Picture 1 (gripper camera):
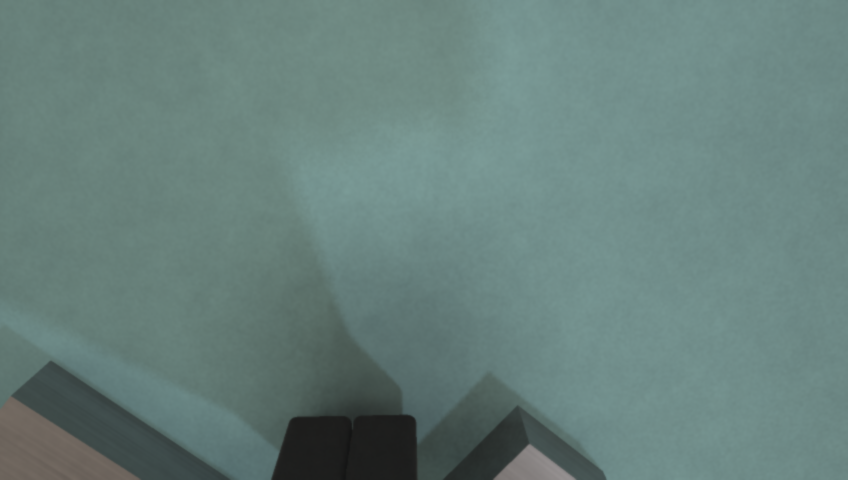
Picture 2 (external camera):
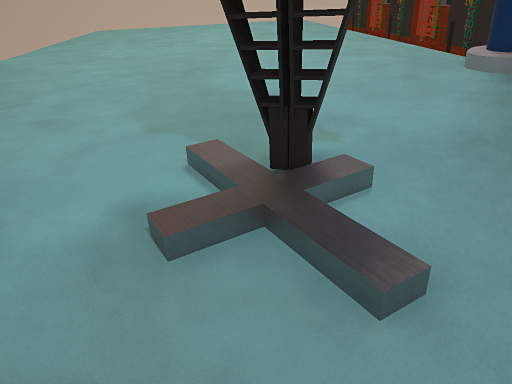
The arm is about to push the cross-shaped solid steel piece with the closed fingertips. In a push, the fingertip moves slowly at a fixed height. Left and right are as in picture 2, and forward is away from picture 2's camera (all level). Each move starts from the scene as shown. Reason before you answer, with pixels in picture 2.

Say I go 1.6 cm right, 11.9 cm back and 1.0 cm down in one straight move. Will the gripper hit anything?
Path of the gripper's tip: (291, 165) to (375, 349)
Height above the table: 0.5 cm to -0.5 cm
After 0.6 cm, a finger hits the cross-shaped solid steel piece at (311, 164).
Answer: Yes.

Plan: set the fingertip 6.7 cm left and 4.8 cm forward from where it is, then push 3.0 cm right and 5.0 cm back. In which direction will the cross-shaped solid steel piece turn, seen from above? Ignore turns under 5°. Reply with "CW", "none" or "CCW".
Center of mass: (270, 198)
Path: (186, 141) to (226, 169)
The line of the push goes through the center of mass.
That leaves almost no lever to turn it.
Answer: none

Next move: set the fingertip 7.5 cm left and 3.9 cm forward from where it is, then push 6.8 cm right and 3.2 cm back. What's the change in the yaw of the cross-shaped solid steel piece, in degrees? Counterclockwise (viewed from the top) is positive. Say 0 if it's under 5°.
Center of mass: (270, 198)
Path: (171, 146) to (277, 161)
Looking along the push, its line passes 4.5 cm left of the center of mass.
Pushing on the left turns it clockwise.
Answer: -26

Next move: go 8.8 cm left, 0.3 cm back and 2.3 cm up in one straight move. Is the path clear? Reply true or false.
Path of the gripper's tip: (291, 165) to (125, 134)
Height above the table: 0.5 cm to 2.8 cm
After 1.2 cm, a finger hits the cross-shaped solid steel piece at (248, 158).
Answer: false

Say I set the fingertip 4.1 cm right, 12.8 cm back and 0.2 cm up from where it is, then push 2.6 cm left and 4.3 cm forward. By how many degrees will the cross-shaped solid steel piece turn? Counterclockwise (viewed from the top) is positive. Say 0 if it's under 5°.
Center of mass: (270, 198)
Path: (484, 344) to (350, 252)
The line of the push goes through the center of mass.
That leaves almost no lever to turn it.
Answer: 0
